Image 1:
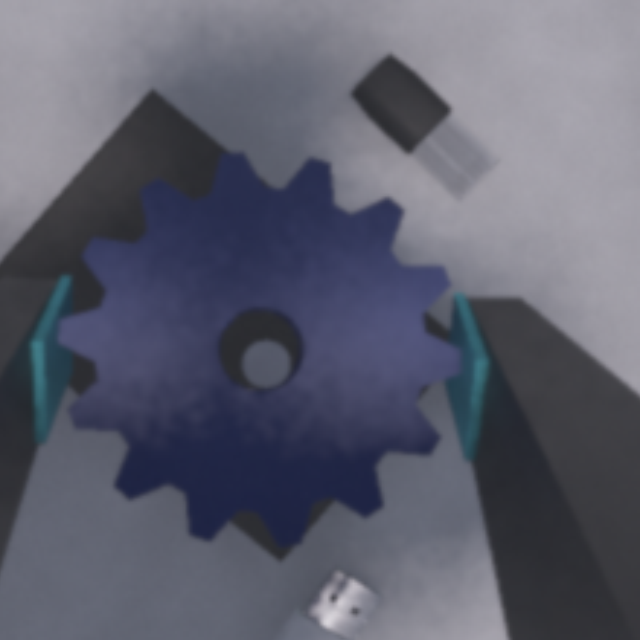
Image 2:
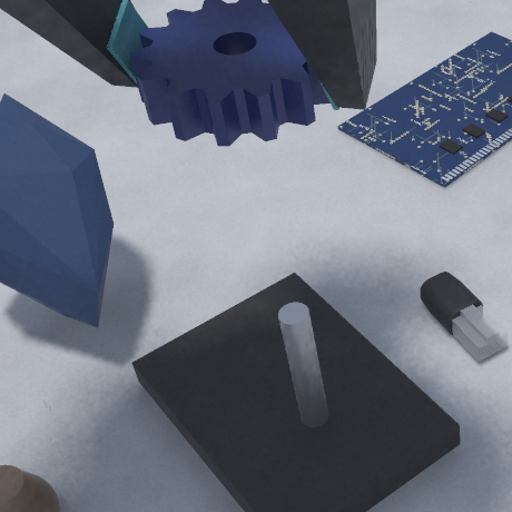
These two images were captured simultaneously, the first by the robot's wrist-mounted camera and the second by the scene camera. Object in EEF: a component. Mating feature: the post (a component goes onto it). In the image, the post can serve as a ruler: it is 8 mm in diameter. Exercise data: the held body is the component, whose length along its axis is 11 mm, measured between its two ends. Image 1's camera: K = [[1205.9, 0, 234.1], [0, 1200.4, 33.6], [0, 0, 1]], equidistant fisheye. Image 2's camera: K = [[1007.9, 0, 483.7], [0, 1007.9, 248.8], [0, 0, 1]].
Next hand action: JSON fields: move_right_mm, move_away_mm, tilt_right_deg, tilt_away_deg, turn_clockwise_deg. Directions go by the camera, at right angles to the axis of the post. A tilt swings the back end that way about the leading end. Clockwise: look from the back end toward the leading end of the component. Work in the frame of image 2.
{"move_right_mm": 0.7, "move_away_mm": -2.5, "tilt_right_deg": -1, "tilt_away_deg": 1, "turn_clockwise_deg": 0}
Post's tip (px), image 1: (266, 364)
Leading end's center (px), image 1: (258, 349)
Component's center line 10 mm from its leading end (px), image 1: (261, 349)
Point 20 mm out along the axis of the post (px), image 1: (267, 364)
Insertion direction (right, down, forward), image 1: [0.01, 0.27, 0.96]
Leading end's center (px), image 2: (243, 86)
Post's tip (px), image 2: (293, 313)
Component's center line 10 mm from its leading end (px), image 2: (235, 46)
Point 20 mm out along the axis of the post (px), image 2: (281, 257)
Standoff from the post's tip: 0.0685 m
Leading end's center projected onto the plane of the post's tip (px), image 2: (289, 307)
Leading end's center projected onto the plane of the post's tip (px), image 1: (256, 352)

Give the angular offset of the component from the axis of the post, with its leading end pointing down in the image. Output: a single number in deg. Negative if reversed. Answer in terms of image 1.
0

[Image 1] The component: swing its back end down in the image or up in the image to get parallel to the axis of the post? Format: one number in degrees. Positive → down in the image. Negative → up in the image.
0
